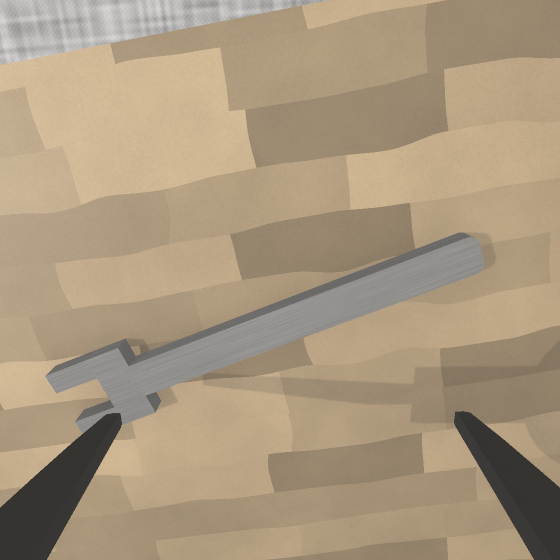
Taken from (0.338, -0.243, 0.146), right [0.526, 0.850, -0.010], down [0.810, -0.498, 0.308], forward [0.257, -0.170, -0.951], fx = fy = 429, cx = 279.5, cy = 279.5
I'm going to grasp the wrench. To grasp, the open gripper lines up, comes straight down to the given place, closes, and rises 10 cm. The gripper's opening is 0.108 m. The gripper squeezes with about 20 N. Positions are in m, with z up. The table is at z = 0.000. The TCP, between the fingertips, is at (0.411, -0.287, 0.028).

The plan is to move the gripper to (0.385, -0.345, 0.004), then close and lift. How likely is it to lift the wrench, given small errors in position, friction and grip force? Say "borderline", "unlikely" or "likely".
likely
